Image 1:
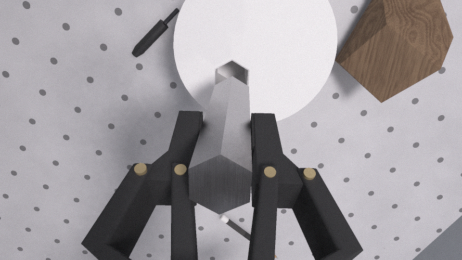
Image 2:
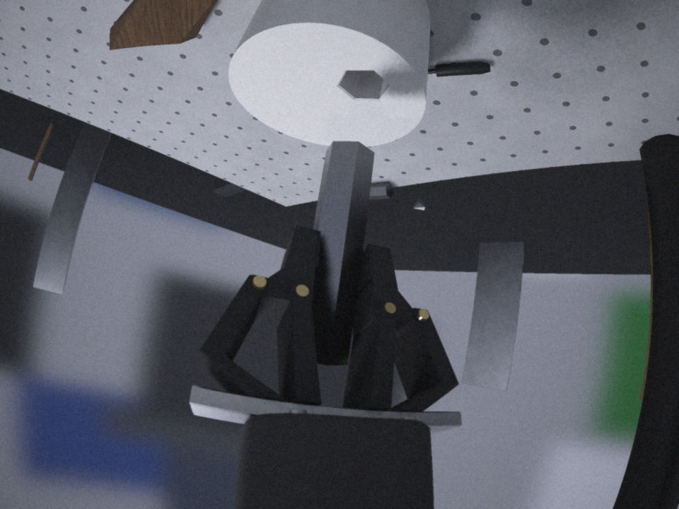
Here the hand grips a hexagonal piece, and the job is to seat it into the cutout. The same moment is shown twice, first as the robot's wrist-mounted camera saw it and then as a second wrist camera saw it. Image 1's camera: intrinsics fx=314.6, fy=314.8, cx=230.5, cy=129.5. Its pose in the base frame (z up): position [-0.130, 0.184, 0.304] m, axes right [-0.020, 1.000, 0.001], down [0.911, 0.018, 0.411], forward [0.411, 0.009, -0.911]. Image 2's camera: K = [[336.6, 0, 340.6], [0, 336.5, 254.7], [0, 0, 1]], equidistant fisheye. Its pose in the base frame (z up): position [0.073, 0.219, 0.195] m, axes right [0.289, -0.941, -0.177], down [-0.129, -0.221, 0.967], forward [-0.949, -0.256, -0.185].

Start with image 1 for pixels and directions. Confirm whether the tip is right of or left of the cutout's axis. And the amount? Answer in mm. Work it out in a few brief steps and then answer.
Tip at (231, 95), cutout at (231, 79)
Gap along the axis ≈ 41.7 mm
Pushed straight in, it lands at (231, 77)
Its miss has a component of 0.2 px right
Scale that way ≈ 1.35 px/mm
Offset = 0.2 / 1.35 = 0.1 mm
Final answer: 0.1 mm right
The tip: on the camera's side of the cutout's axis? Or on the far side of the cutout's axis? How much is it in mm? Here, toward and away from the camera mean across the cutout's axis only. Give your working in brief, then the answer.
Image 1: tip at (231, 95), cutout at (231, 79)
Image 2: tip at (350, 151), cutout at (363, 86)
Let g be the gap along the axis, d the offset away from image 1's camera, and s the offset to the right in image 1
s ≈ 0.1 mm
In image 1 it looks 9.7 mm out along the axis: 0.26 g + 0.97 d = 9.7
In image 2 it looks 32.8 mm out along the axis: 0.77 g - 0.62 d - 0.13 s = 32.8
Solving: g = 41.7 mm, d = -1.2 mm
Final answer: 1.2 mm to the camera's side
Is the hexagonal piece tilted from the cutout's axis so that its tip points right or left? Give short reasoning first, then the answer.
Tip at (231, 95)
50 mm back along its center line: (227, 127)
If it were straight, that would be at (232, 127)
The difference has a component of 4.6 px left
At about 2.1 px/mm, that's 4.6 / 2.1 = 2.2 mm
Its rear end leans asin(2.2 / 50) = 3° that way, so its tip points right
Final answer: right
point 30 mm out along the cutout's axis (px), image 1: (231, 91)
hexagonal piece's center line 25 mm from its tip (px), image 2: (343, 199)
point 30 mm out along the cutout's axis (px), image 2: (354, 131)
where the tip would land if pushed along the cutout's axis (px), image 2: (362, 87)
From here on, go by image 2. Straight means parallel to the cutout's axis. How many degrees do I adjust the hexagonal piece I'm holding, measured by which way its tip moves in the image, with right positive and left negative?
2°
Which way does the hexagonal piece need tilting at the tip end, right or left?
Right
